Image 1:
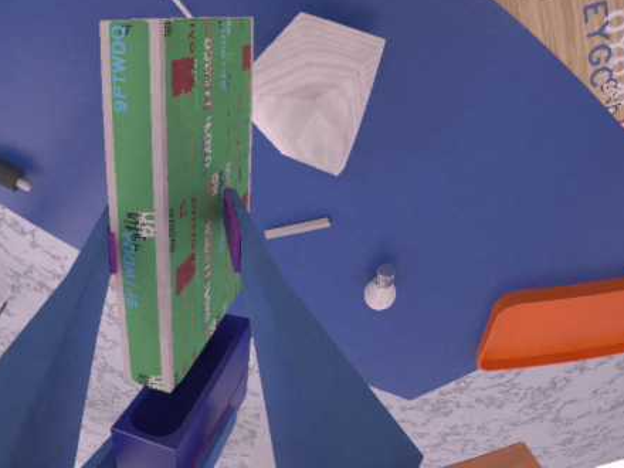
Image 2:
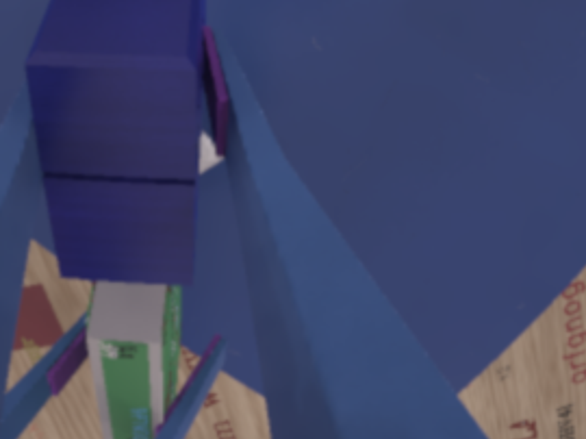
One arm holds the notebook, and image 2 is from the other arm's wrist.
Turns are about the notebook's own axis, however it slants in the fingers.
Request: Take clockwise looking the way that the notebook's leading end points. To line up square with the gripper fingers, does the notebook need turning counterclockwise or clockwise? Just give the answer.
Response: counterclockwise
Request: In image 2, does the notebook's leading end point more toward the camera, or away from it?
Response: toward
